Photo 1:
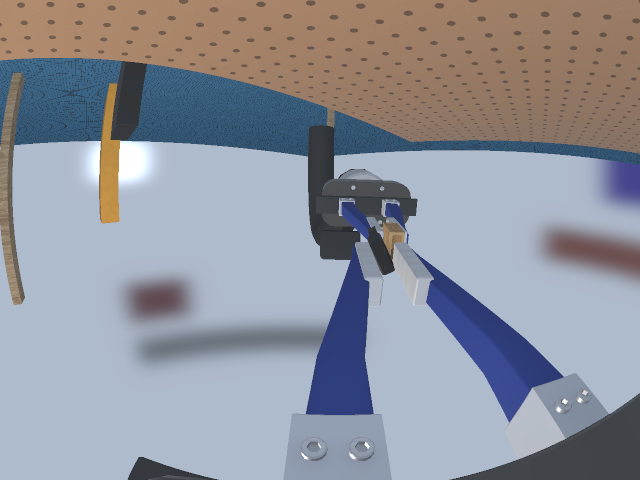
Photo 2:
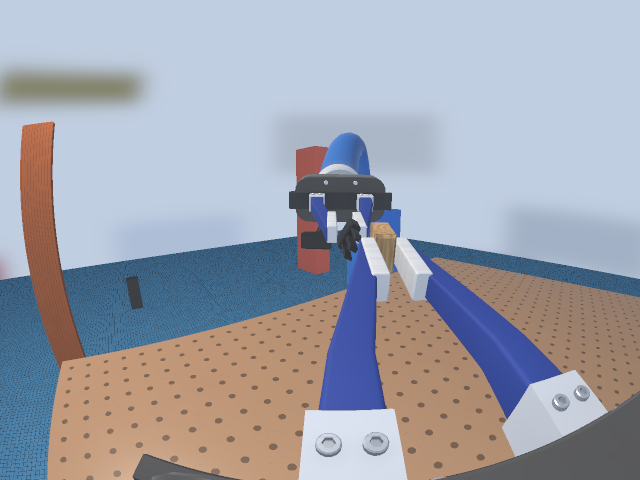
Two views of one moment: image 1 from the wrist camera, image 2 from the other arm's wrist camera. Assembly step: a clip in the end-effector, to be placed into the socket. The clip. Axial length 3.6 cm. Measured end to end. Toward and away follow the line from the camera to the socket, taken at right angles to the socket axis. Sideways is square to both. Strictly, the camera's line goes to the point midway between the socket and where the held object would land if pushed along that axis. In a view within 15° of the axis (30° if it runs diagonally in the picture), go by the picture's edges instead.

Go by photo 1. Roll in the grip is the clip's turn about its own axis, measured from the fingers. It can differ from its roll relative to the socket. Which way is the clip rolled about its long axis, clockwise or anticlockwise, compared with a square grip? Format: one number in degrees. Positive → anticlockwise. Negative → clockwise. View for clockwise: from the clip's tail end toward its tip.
28
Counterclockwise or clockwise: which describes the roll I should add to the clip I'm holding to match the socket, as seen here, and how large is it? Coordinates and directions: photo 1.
Clockwise, 28°.
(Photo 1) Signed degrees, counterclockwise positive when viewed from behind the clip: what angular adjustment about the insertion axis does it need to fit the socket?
-28
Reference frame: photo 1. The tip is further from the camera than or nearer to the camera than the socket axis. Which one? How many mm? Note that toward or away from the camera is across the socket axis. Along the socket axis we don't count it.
nearer, 14.2 mm
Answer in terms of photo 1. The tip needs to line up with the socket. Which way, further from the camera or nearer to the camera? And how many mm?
further, 14.2 mm
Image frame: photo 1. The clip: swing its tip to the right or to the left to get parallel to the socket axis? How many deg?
left, 3 degrees
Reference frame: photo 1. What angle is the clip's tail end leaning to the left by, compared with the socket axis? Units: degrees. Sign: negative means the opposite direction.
3
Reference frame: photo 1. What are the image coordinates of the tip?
(375, 237)
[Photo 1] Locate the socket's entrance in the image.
(396, 247)
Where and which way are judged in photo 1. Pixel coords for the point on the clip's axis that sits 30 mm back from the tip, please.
(381, 254)
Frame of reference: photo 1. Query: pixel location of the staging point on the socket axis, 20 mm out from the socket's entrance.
(403, 258)
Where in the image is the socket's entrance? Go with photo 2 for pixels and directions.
(378, 239)
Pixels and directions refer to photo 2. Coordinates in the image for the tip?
(353, 249)
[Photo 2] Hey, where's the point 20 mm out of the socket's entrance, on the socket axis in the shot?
(373, 229)
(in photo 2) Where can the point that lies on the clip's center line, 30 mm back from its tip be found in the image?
(348, 233)
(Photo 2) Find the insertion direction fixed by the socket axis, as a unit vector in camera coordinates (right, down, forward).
[-0.04, 0.33, -0.94]
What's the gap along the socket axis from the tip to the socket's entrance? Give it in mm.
0.7 mm
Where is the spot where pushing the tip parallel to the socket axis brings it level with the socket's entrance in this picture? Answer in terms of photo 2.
(353, 250)
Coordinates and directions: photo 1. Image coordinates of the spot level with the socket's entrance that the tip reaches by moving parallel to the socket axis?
(375, 236)
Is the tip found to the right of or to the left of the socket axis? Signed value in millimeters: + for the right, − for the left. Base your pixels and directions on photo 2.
-16.4
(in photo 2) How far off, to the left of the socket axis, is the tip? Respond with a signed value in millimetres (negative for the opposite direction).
16.4
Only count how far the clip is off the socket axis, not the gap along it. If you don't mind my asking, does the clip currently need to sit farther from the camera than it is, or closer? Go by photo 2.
closer
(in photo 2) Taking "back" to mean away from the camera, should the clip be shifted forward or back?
forward
